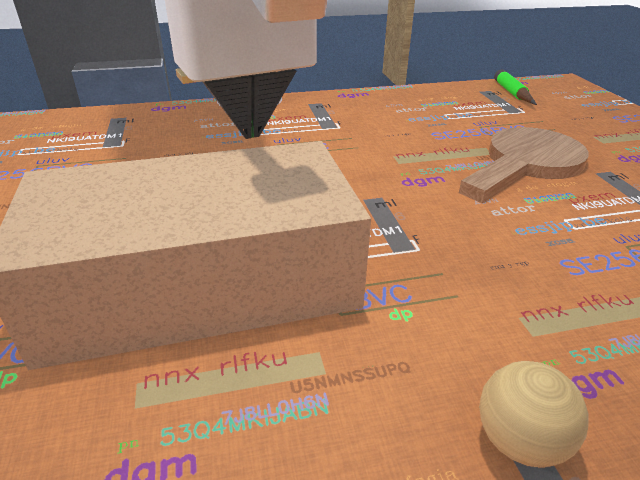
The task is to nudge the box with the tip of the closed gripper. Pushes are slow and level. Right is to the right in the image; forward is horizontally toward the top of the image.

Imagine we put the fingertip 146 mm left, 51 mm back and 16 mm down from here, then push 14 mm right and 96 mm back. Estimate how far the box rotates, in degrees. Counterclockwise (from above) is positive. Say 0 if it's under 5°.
28
